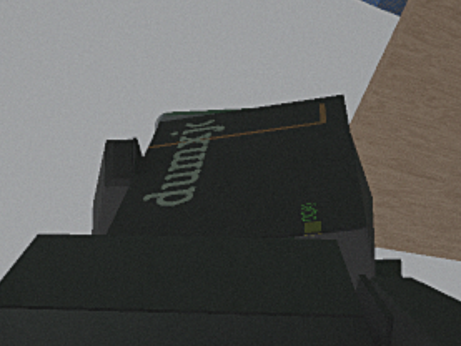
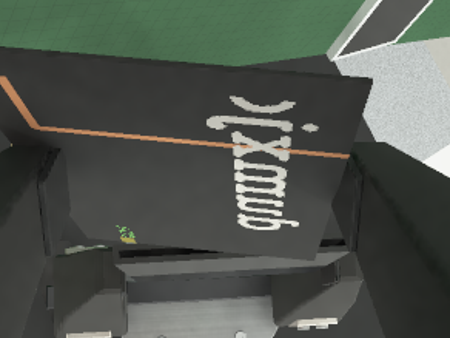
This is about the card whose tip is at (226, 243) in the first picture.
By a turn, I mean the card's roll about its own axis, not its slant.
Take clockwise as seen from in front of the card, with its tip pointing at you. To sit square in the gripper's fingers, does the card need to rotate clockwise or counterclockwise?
Clockwise
